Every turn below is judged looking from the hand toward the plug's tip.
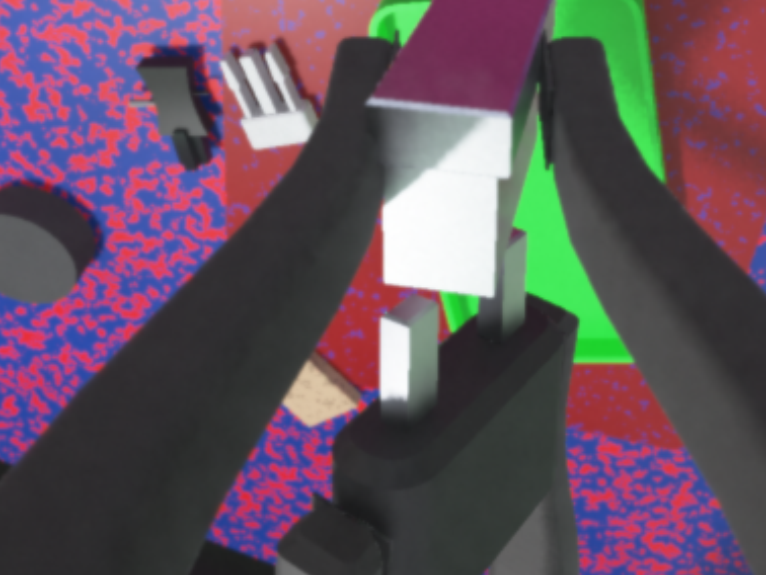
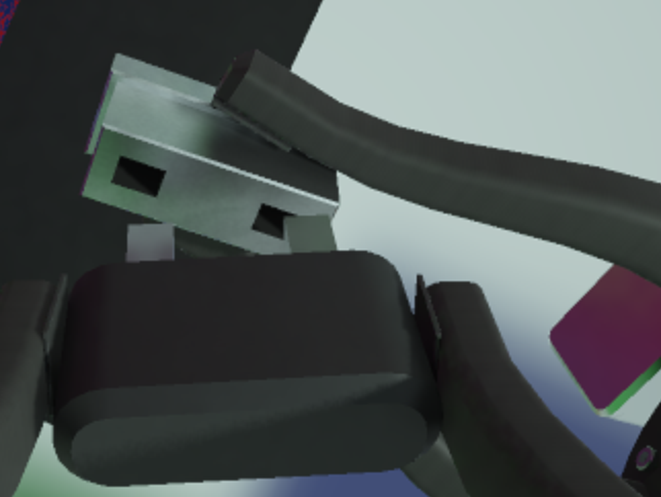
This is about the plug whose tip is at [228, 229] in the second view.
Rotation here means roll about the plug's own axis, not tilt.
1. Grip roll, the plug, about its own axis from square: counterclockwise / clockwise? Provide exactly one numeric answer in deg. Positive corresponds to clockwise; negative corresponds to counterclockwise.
-1

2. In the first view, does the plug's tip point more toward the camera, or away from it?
Toward
